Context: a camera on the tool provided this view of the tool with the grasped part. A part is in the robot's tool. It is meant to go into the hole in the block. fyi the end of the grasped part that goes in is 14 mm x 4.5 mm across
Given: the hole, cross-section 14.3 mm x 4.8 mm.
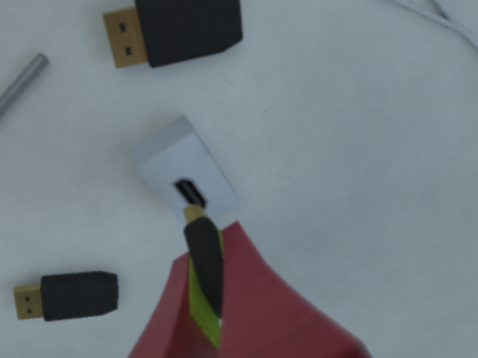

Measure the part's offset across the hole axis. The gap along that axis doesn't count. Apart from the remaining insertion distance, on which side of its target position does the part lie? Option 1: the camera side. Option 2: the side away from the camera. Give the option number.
1

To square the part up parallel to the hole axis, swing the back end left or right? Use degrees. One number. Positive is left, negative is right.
-1

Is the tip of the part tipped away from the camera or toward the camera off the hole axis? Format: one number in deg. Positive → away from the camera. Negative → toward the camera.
-1
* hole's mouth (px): [192, 195]
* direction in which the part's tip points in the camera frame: [-0.22, -0.57, 0.79]
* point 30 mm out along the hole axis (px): [217, 259]
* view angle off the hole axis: 37°
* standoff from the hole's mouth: 14.4 mm
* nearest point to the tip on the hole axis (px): [203, 223]
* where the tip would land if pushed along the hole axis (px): [190, 191]
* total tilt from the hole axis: 2°
